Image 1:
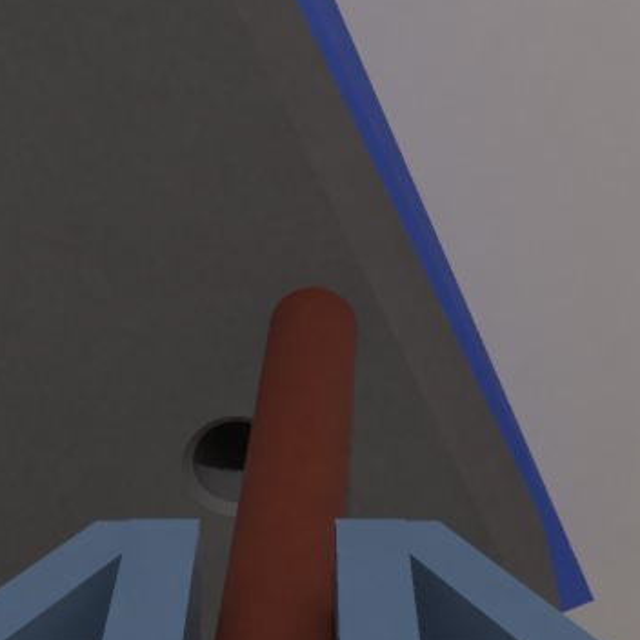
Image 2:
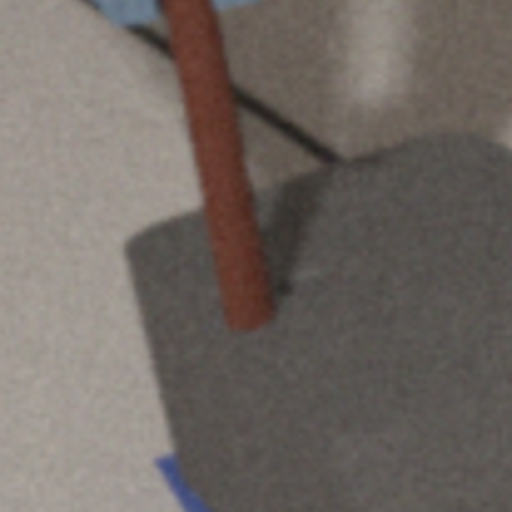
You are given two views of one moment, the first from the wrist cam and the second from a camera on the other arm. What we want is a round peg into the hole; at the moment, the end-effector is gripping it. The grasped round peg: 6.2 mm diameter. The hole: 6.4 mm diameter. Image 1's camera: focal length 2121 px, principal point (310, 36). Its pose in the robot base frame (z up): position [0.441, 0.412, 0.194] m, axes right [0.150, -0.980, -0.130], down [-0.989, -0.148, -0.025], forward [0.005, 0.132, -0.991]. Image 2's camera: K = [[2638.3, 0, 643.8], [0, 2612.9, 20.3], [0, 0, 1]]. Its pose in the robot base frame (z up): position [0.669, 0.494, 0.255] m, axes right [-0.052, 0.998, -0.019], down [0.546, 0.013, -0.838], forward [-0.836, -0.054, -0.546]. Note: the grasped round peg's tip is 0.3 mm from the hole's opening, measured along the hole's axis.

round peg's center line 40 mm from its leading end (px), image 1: (280, 613)
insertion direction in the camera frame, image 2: [0.17, 0.94, 0.29]
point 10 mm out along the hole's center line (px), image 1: (231, 535)
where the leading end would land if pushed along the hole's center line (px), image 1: (313, 327)
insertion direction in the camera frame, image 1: [0.00, -0.26, 0.96]
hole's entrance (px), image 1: (236, 466)
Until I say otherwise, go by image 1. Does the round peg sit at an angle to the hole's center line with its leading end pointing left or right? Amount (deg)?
right, 3°
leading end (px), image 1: (313, 329)
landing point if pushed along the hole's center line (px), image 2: (251, 322)
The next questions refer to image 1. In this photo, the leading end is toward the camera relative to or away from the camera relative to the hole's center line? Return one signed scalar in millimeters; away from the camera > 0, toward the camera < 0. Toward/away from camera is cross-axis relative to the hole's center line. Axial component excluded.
-11
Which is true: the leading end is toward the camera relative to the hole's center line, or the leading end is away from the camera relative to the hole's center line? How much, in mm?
toward, 11 mm
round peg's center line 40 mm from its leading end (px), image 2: (192, 16)
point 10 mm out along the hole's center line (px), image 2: (284, 209)
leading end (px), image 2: (250, 319)
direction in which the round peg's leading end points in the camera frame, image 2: [0.12, 0.94, 0.32]
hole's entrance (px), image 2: (301, 281)
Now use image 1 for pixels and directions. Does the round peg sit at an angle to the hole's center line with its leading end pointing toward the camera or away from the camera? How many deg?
away, 2°
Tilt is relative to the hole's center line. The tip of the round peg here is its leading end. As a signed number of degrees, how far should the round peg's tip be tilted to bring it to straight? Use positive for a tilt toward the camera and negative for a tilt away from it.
+2°
